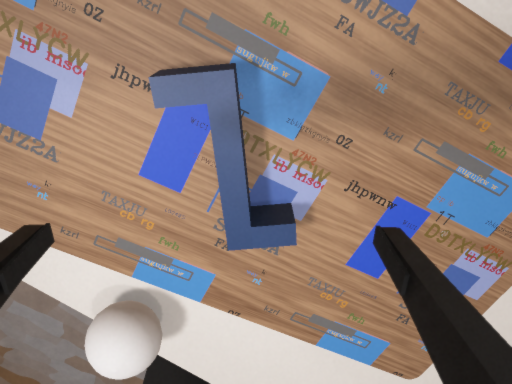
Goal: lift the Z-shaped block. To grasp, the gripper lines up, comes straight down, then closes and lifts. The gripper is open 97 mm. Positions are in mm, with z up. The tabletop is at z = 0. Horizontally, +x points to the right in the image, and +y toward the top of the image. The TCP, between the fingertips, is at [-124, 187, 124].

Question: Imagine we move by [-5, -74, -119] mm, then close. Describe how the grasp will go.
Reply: A finger catches its edge, and pushes it aside.
